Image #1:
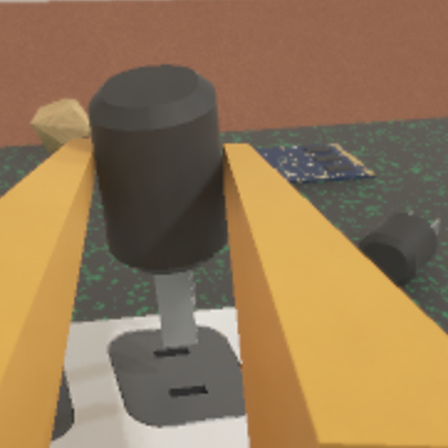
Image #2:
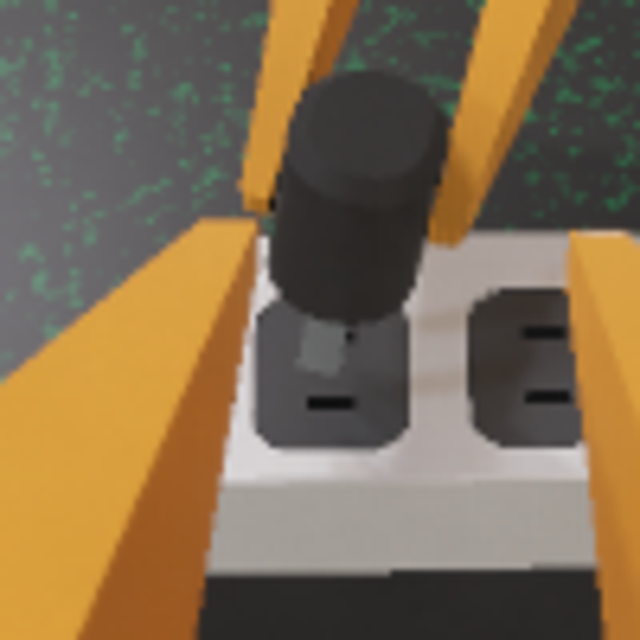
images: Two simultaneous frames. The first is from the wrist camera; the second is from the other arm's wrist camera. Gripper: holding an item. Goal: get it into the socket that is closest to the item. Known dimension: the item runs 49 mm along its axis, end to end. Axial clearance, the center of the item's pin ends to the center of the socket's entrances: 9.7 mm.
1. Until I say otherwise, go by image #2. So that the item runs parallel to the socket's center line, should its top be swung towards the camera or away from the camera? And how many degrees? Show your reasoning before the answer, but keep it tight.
Bottom at (328, 339)
30 mm back along its center line: (353, 214)
If it were straight, that would be at (319, 215)
The difference has a component of 0.8 px away from the camera
At about 5.33 px/mm, that's 0.8 / 5.33 = 0.2 mm
Its top leans asin(0.2 / 30) = 0° that way
=> 0°

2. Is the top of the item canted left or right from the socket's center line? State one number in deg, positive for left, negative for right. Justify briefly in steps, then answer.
Bottom at (328, 339)
30 mm back along its center line: (353, 214)
If it were straight, that would be at (319, 215)
The difference has a component of 33.7 px right
At about 6.95 px/mm, that's 33.7 / 6.95 = 4.8 mm
Its top leans asin(4.8 / 30) = 9° that way, so its bottom points left
=> -9

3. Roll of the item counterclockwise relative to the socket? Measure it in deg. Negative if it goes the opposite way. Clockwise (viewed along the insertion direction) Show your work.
Across its bottom, its midline runs from (309, 333) to (348, 344)
Matched to the socket, that would run from (308, 337) to (348, 340)
So it's rolled about 14° clockwise
=> -14
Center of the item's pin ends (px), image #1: (180, 324)
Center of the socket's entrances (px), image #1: (179, 371)
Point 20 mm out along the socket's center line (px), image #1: (184, 280)
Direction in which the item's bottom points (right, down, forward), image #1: [0.11, 0.93, 0.36]
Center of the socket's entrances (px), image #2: (331, 369)
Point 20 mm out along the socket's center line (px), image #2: (325, 293)
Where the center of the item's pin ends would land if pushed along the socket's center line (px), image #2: (331, 375)
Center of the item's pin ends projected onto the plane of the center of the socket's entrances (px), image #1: (178, 367)

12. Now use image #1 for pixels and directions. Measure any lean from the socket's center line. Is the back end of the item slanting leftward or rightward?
It slants leftward.
